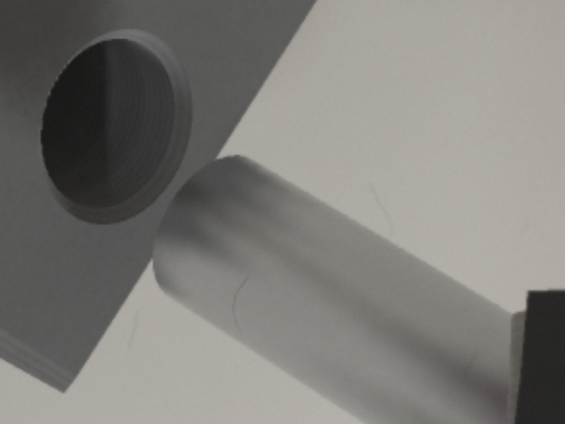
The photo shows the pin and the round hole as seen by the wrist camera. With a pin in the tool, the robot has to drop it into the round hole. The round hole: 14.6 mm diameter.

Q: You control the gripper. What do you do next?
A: Tilt the pin's back end 6° up in the image and 4° closer to the camera, pivoting on its tip. Move the pin 4.5 mm up in the image and 4.8 mm closer to the camera. Then slide it straight in.

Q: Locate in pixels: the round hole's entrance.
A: (120, 129)

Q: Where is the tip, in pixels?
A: (213, 230)

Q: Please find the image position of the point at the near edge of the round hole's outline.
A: (58, 99)

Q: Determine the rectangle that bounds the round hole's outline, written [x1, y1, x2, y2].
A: [50, 42, 183, 212]

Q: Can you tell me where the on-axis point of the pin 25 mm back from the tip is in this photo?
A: (441, 371)

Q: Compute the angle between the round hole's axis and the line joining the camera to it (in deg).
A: 46°

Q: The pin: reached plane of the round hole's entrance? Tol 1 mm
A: No

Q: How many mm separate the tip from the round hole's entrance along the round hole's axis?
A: 9.1 mm

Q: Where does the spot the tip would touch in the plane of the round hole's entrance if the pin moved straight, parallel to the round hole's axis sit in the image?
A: (137, 195)
